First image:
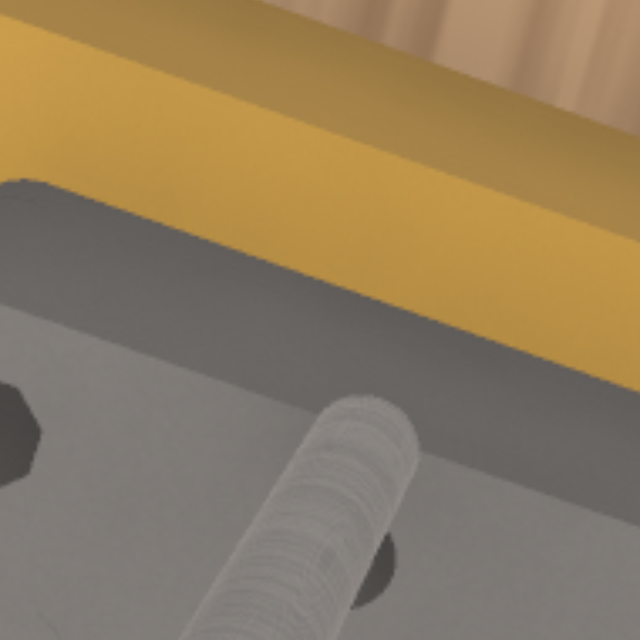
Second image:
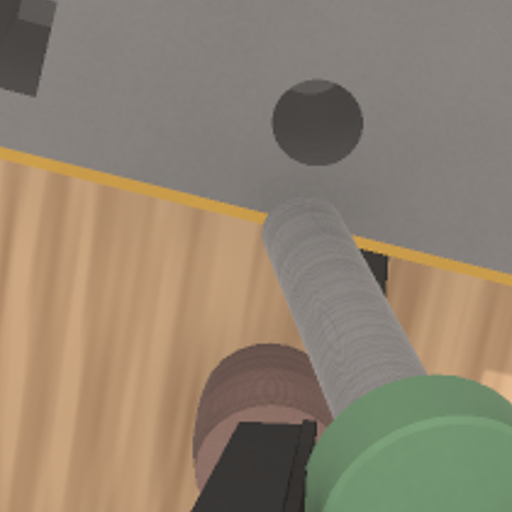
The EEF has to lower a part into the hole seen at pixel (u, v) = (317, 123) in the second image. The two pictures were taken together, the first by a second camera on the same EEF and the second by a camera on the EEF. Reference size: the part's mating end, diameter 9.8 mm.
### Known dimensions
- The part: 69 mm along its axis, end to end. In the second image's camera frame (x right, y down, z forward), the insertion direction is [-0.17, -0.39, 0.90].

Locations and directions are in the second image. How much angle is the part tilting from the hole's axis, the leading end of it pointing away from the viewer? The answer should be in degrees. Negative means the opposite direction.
-1

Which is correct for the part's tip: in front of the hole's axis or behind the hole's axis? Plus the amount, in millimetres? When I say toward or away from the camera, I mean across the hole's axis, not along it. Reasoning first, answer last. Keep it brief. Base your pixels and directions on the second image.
The second image: leading end at (303, 232), hole at (317, 123)
The first image: leading end at (364, 447), hole at (337, 557)
Let g be the gap along the axis, d the offset away from the second image's camera, and s the offset to the right in the second image
s ≈ -3.0 mm
In the second image it looks 12.7 mm out along the axis: 0.29 g + 0.96 d + 0.03 s = 12.7
In the first image it looks -10.0 mm out along the axis: 0.42 g - 0.89 d + 0.17 s = -10.0
Solving: g = 3.4 mm, d = 12.3 mm
So: 12.3 mm behind

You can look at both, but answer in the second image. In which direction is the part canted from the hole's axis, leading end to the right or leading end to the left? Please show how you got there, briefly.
Leading end at (303, 232)
50 mm back along its center line: (393, 423)
If it were straight, that would be at (319, 429)
The difference has a component of 74.7 px to the right
At about 11.05 px/mm, that's 74.7 / 11.05 = 6.8 mm
Its back end leans asin(6.8 / 50) = 8° that way, so its leading end points to the left
So: left
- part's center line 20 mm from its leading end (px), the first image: (316, 536)
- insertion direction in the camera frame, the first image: [0.08, -0.39, 0.92]
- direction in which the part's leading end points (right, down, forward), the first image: [0.22, -0.38, 0.90]
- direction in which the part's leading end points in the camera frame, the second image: [-0.30, -0.38, 0.87]
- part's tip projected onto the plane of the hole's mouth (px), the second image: (302, 221)
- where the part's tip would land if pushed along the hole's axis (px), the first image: (367, 432)

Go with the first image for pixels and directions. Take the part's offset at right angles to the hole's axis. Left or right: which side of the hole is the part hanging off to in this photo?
right
